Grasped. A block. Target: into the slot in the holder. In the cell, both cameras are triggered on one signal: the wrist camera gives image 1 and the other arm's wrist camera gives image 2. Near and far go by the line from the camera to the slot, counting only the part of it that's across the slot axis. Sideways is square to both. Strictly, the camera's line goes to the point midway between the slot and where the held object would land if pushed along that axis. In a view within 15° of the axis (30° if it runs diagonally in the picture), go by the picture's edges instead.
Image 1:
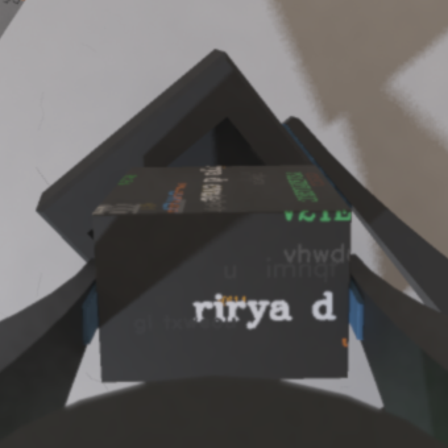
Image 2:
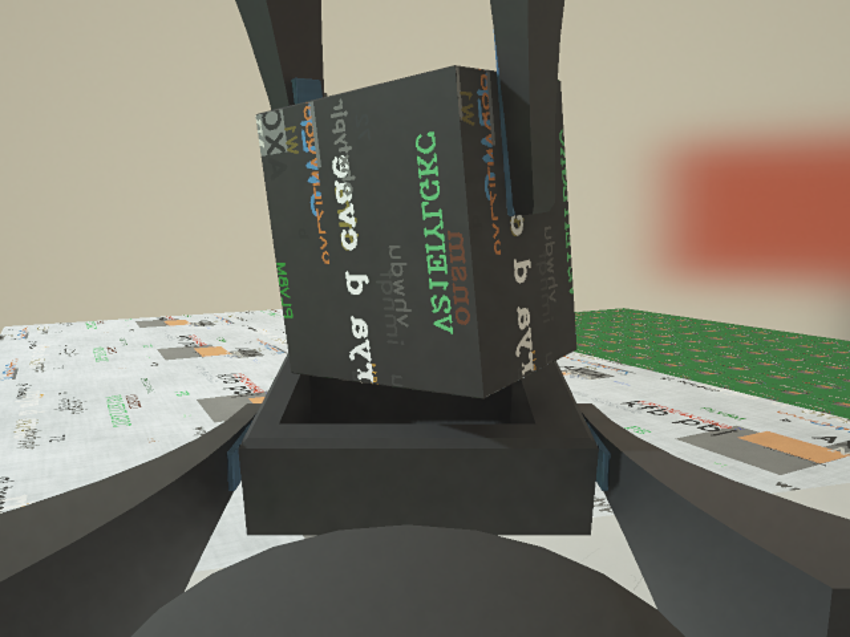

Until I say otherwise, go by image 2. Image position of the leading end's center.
[431, 362]

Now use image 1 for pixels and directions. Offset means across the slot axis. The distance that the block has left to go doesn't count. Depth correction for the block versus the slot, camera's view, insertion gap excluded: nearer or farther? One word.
nearer

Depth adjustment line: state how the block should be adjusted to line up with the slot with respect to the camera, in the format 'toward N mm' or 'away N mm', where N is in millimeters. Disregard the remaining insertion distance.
toward 3.3 mm

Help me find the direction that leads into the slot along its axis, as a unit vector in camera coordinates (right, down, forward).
[-0.18, -0.24, 0.95]

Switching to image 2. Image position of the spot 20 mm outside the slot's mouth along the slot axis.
[408, 309]

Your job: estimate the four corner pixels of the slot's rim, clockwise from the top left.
[308, 356], [513, 356], [535, 424], [278, 424]

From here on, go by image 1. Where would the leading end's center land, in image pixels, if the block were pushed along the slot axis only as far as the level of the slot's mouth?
[220, 220]

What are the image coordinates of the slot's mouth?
[197, 220]

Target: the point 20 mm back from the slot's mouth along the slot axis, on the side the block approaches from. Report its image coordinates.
[206, 241]

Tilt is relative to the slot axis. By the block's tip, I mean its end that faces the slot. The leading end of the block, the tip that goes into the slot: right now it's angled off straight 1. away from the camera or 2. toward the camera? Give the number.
1

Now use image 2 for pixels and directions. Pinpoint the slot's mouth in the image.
[409, 386]

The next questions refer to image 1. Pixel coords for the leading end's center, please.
[224, 228]

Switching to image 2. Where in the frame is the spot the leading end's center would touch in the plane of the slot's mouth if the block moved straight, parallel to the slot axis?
[431, 394]

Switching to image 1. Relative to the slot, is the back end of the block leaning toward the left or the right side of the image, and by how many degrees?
Toward the left side, 8 degrees

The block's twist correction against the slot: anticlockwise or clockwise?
The twist correction is anticlockwise.

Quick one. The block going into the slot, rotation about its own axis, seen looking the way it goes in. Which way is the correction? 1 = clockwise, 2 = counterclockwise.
2

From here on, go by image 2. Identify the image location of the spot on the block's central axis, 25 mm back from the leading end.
[421, 256]

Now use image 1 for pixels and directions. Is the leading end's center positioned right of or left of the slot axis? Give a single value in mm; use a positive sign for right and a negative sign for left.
+6.5

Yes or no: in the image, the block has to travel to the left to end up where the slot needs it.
Yes
